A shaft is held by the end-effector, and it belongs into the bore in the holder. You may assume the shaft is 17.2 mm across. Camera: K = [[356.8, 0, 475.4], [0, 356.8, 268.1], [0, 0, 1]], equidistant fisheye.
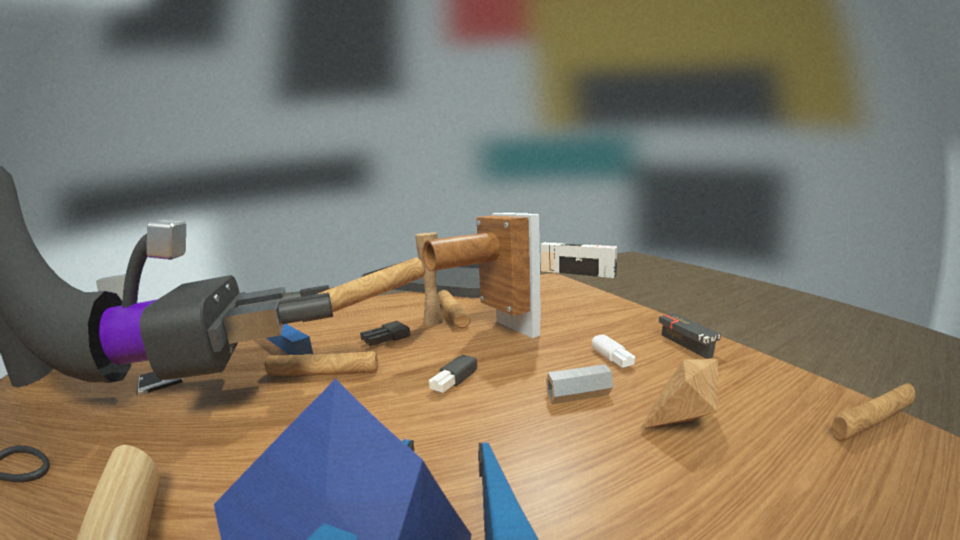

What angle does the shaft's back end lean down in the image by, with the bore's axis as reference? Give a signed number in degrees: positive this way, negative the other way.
10

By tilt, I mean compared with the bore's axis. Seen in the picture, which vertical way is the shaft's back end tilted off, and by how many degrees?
Down, 10°

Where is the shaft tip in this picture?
[421, 266]

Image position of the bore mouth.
[429, 255]

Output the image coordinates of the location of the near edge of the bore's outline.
[433, 254]

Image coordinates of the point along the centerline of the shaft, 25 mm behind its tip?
[393, 277]

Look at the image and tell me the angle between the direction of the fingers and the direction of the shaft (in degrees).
13

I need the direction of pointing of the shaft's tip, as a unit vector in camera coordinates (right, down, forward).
[0.81, -0.33, 0.49]

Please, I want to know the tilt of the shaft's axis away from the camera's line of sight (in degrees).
69

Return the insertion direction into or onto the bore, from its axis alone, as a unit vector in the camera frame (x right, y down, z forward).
[0.84, -0.15, 0.52]

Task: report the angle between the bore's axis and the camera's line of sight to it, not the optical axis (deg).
66

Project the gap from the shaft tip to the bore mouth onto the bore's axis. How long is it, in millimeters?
8.1 mm

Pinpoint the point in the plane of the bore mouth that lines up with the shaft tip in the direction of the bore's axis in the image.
[429, 265]
